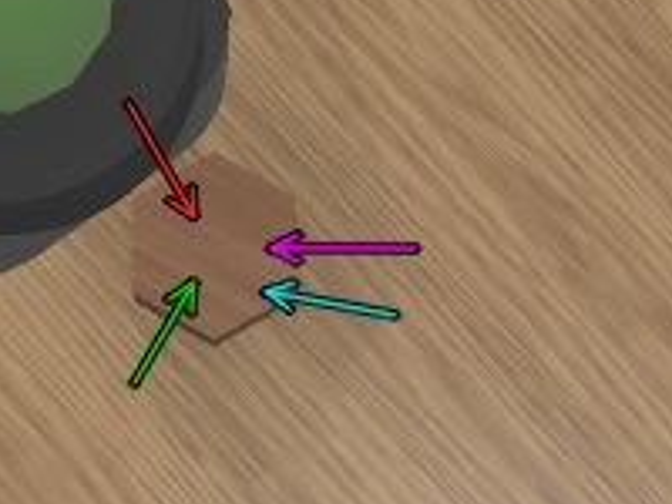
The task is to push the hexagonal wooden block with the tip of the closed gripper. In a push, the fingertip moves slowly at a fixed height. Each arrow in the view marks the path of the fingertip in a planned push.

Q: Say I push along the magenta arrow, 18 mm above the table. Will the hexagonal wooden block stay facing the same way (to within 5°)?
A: Yes
